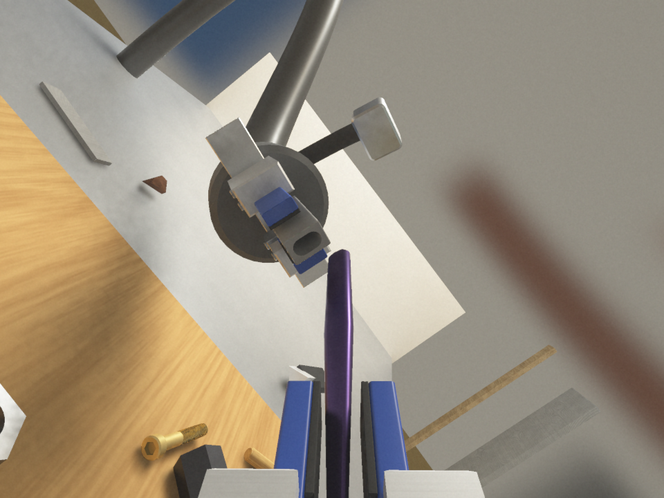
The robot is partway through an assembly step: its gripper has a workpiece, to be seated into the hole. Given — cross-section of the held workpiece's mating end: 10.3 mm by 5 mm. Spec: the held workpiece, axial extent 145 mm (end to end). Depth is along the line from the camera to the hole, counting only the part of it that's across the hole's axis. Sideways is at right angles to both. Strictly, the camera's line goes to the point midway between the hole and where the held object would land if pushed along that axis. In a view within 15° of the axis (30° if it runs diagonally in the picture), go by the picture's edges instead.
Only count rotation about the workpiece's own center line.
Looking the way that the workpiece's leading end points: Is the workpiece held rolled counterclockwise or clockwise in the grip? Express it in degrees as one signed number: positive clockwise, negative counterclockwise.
-26.6

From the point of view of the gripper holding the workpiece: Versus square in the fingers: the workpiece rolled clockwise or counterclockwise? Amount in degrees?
26.6° counterclockwise
